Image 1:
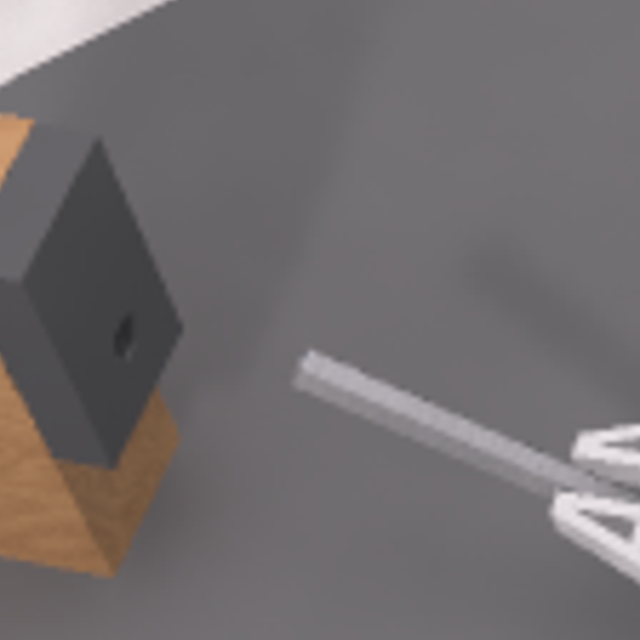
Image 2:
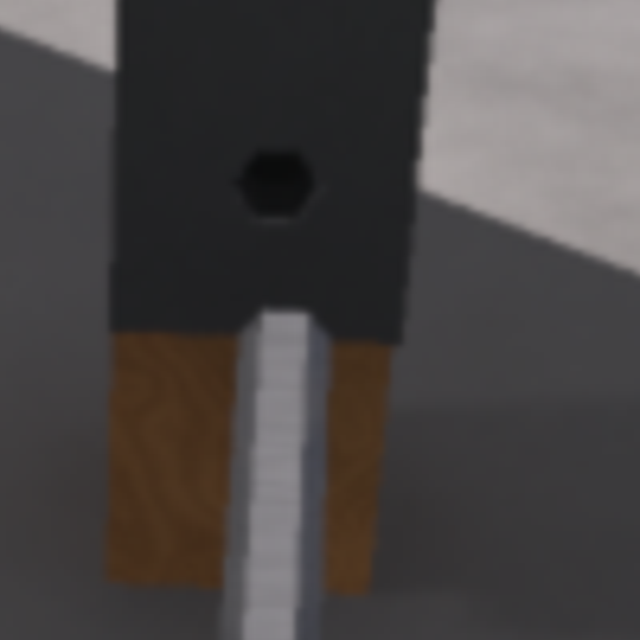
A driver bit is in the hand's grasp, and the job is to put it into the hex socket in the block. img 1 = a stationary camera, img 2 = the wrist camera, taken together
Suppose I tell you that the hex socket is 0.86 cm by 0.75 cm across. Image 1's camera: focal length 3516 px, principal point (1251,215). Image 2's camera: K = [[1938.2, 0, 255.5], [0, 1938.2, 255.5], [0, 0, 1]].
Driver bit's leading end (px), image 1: (298,365)
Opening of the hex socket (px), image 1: (126,337)
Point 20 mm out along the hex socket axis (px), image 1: (233,357)
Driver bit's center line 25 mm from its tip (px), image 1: (431,424)
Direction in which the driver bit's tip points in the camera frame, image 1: [-0.88, -0.43, -0.22]
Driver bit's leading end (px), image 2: (284,331)
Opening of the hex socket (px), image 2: (276,187)
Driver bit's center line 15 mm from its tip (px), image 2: (278,477)
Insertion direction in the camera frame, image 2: [0.00, -0.44, 0.90]
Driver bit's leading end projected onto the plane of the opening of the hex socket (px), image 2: (280,182)
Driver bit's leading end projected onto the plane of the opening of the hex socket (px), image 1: (126,334)
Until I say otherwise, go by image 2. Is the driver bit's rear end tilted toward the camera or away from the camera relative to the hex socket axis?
Away
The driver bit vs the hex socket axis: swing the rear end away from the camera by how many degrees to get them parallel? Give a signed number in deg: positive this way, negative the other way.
-25
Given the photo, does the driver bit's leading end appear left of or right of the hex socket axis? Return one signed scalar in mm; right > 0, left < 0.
0
